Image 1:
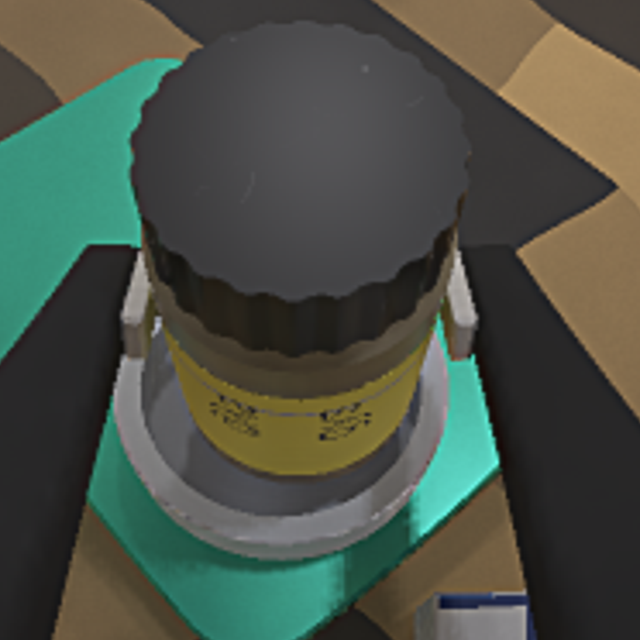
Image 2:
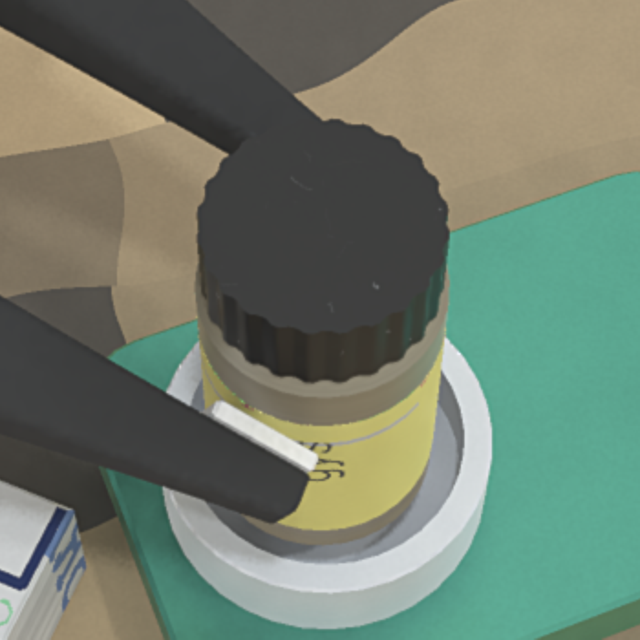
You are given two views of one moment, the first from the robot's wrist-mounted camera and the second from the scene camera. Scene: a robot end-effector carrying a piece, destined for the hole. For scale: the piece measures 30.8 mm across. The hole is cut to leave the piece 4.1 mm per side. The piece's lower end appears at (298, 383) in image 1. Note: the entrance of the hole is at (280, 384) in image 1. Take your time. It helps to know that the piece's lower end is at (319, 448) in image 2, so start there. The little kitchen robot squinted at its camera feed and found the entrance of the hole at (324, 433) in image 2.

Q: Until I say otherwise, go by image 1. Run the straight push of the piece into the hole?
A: Yes. It's lined up and straight, so guide it straight in.
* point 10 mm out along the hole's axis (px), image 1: (279, 359)
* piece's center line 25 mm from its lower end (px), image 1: (298, 312)
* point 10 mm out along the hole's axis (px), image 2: (325, 401)
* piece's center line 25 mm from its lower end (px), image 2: (320, 363)
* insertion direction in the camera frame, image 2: [0.02, 0.54, 0.84]
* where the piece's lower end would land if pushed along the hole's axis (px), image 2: (319, 448)
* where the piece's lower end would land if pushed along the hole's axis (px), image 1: (298, 384)
